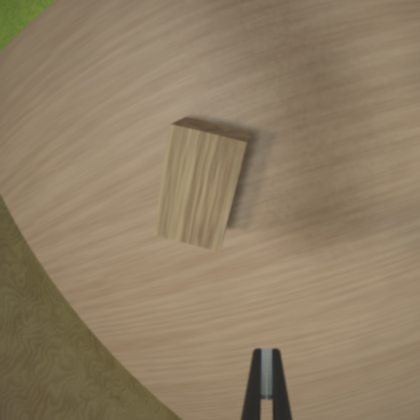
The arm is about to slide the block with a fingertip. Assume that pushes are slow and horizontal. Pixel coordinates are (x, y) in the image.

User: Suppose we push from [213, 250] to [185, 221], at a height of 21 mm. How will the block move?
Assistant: It slides, and turns clockwise by about 15° (seen from above).
